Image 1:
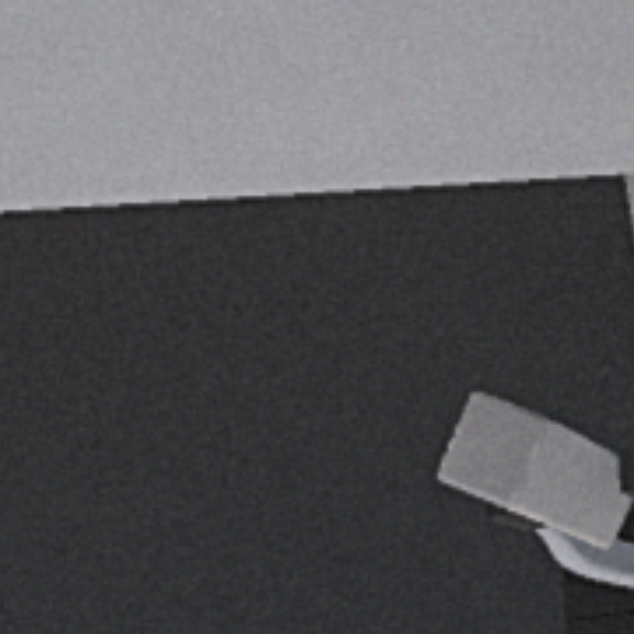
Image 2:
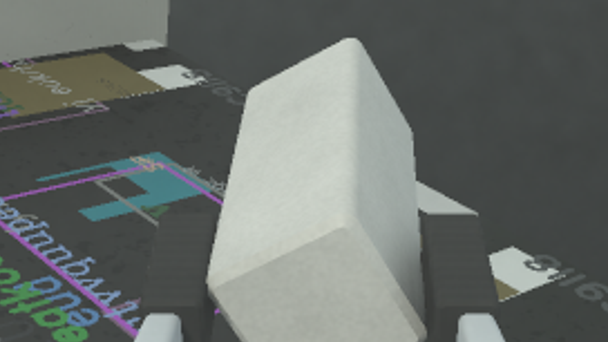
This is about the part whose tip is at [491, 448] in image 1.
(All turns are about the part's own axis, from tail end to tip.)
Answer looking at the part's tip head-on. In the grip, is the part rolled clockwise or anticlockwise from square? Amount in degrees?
30° clockwise
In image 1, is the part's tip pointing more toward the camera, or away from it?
Toward
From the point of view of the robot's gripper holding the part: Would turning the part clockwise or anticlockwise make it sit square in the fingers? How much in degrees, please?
30° clockwise
